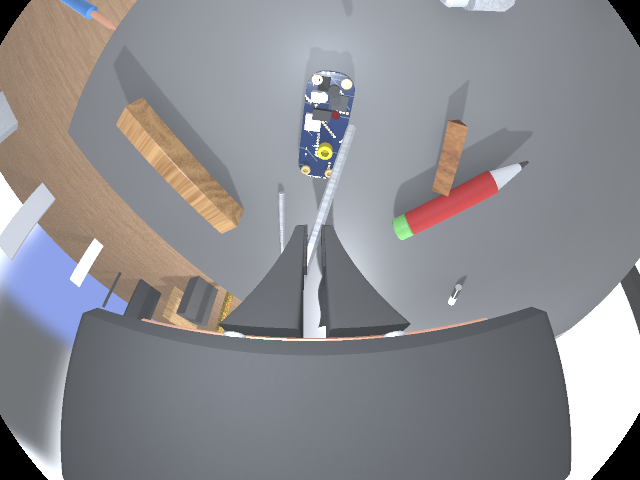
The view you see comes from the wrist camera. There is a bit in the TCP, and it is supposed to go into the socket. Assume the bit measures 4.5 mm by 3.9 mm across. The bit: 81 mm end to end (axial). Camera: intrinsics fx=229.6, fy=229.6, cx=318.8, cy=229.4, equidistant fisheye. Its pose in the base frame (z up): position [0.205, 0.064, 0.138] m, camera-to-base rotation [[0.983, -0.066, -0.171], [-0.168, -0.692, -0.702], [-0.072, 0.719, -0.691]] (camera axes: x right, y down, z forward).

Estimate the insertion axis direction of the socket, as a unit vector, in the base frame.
[0.00, 0.00, -1.00]

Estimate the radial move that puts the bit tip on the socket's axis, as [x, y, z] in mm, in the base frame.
[-17.7, -21.4, 0.0]

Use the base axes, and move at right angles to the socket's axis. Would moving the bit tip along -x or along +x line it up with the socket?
-x

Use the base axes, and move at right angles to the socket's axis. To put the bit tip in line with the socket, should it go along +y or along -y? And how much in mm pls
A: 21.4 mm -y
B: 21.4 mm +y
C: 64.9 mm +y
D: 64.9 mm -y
A

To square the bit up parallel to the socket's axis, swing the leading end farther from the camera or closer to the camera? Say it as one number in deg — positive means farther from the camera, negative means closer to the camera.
+30.1

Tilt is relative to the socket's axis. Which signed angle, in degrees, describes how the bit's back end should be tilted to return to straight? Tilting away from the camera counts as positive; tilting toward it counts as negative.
-30.1°

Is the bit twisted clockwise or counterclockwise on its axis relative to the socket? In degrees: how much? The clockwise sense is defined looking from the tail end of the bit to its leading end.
Unclear from this view: probably between 0.0° and 36.0° counterclockwise. I'd look again from closer, or from another side.

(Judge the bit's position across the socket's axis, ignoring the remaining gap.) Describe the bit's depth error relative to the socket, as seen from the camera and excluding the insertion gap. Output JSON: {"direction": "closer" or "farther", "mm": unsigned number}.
{"direction": "closer", "mm": 23.7}

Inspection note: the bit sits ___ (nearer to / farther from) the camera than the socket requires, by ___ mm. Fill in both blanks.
Nearer to, 23.7 mm

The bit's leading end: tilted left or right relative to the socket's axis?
Right
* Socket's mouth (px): (324, 153)
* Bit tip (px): (351, 127)
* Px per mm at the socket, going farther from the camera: 1.4
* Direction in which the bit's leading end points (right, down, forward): [0.31, -0.93, 0.21]
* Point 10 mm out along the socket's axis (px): (323, 161)
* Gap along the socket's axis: 15.9 mm
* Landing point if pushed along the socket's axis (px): (350, 117)
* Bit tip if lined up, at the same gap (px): (323, 166)
